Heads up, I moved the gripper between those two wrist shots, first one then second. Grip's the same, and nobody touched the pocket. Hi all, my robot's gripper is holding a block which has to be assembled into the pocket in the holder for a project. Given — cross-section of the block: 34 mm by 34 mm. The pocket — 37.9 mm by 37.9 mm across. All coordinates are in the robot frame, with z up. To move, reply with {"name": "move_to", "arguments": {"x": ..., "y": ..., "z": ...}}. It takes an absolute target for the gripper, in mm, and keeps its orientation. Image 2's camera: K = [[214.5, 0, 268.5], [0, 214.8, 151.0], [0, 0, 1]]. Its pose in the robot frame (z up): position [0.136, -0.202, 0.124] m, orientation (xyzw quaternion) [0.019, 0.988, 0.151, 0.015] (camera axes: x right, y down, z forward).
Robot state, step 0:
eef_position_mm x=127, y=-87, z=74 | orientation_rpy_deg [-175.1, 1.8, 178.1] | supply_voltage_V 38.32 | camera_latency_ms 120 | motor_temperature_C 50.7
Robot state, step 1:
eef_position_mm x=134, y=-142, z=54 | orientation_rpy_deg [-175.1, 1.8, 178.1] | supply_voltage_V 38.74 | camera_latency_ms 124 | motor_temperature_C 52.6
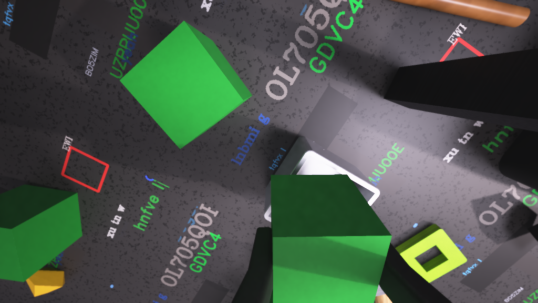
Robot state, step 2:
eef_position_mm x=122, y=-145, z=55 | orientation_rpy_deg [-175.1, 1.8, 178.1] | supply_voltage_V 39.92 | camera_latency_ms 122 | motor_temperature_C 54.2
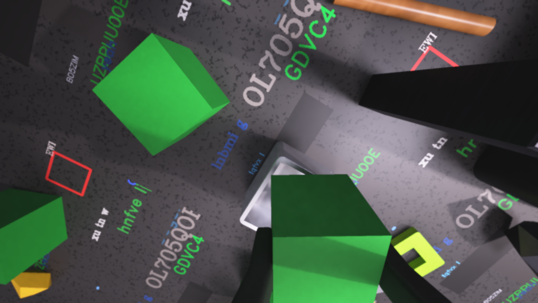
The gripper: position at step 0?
x=127, y=-87, z=74
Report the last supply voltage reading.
39.92 V
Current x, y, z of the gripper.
x=122, y=-145, z=55
